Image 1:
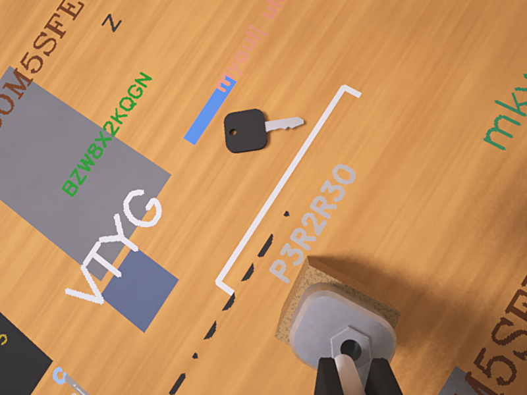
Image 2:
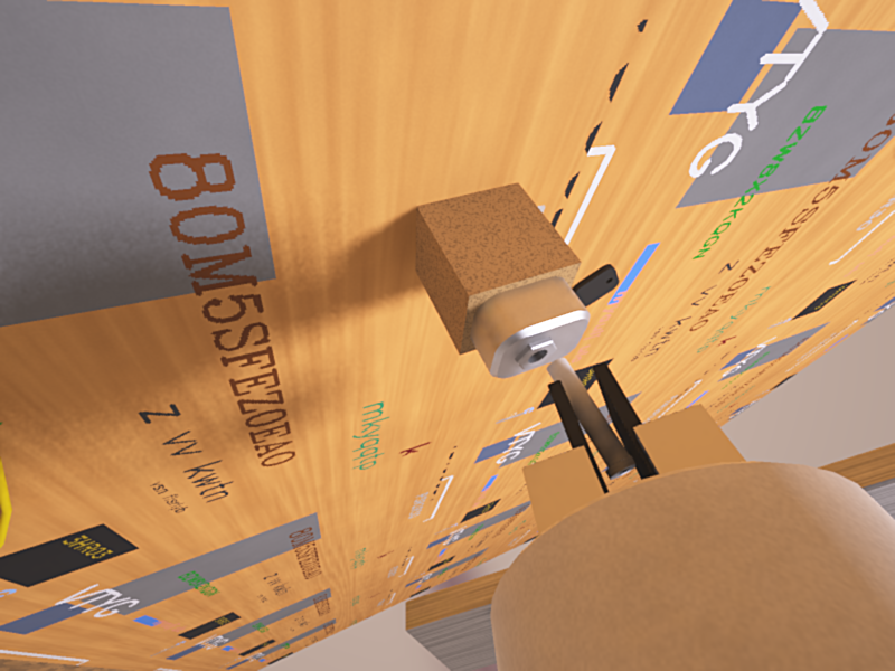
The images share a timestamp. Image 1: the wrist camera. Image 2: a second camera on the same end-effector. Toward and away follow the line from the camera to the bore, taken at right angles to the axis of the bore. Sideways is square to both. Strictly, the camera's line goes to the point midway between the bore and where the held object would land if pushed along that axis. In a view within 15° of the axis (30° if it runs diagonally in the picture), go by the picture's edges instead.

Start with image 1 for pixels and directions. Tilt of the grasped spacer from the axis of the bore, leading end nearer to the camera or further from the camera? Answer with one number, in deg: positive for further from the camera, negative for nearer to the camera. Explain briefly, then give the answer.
Leading end at [343, 365]
10 mm back along its center line: [349, 385]
If it were straight, that would be at [349, 384]
The difference has a component of 0.9 px further from the camera
At about 4.35 px/mm, that's 0.9 / 4.35 = 0.2 mm
Its tail end leans asin(0.2 / 10) = 1° that way, so its leading end points nearer to the camera
=> -1

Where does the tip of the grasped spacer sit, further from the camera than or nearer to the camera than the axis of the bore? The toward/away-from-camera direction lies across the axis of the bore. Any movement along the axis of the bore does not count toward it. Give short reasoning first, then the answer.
Image 1: leading end at [343, 365], bore at [350, 350]
Image 2: leading end at [556, 364], bore at [537, 356]
Let g be the gap along the axis, d the offset away from image 1's camera, and s the offset to the right in image 1
s ≈ -3.6 mm
In image 1 it looks 2.9 mm out along the axis: 0.4 g + 0.92 d + 0.04 s = 2.9
In image 2 it looks 4.5 mm out along the axis: 0.93 g - 0.36 d + 0.11 s = 4.5
Solving: g = 5.6 mm, d = 0.9 mm
=> Further
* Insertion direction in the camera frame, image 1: [0.13, 0.12, 0.98]
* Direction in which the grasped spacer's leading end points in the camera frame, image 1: [0.13, 0.10, 0.99]
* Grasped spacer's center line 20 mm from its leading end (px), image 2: [595, 426]
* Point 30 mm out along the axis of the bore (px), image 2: [595, 448]
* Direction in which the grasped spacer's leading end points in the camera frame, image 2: [-0.39, -0.76, 0.52]
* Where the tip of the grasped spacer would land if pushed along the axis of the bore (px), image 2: [546, 348]
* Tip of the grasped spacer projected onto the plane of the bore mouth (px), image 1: [340, 356]
